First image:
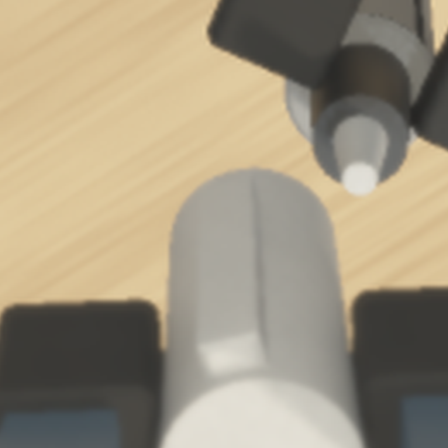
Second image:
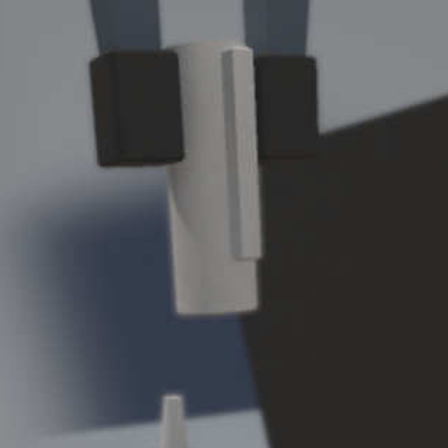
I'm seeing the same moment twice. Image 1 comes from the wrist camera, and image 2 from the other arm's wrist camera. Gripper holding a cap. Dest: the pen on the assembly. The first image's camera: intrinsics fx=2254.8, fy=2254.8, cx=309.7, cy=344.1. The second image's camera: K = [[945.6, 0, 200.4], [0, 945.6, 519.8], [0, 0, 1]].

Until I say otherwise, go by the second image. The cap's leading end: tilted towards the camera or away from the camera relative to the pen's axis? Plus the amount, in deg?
Away, 2 degrees

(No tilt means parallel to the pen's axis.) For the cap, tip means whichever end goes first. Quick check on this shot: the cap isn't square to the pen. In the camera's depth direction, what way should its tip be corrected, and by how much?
Toward the camera, 2°

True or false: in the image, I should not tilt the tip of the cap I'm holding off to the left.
False

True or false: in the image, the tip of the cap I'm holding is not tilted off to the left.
True

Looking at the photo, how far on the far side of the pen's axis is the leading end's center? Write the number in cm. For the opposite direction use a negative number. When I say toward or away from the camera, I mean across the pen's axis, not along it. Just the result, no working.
0.40

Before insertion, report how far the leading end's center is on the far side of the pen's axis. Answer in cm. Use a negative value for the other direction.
0.40
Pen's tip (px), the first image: (359, 179)
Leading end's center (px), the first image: (252, 244)
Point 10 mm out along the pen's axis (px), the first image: (359, 224)
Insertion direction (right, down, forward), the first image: [0.02, -0.42, 0.91]
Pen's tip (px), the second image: (173, 397)
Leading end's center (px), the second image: (217, 311)
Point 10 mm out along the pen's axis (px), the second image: (172, 332)
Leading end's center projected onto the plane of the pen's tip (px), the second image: (217, 393)
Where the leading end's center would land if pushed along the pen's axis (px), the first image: (260, 184)

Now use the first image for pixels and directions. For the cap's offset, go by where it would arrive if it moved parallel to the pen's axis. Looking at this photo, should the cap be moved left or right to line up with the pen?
It should be moved right.

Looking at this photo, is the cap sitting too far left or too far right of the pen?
It's sitting too far left.

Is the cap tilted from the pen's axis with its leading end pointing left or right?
Left

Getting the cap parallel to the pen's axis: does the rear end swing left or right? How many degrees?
Left, 4 degrees
